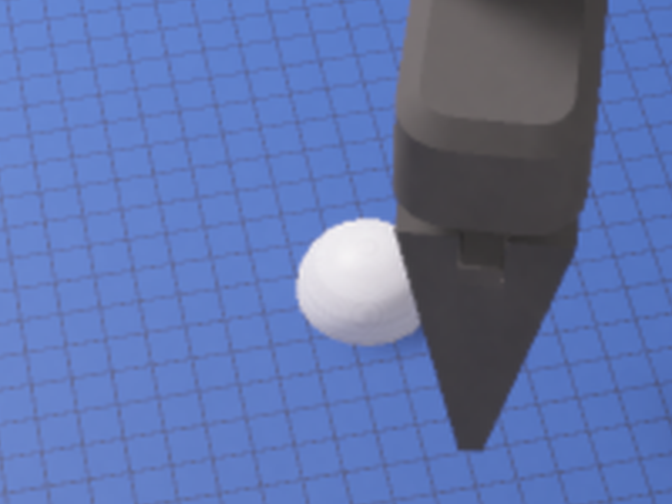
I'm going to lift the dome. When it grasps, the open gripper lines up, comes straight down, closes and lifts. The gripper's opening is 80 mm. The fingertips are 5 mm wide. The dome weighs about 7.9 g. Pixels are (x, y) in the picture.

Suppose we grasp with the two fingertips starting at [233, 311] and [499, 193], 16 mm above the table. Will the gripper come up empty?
Yes
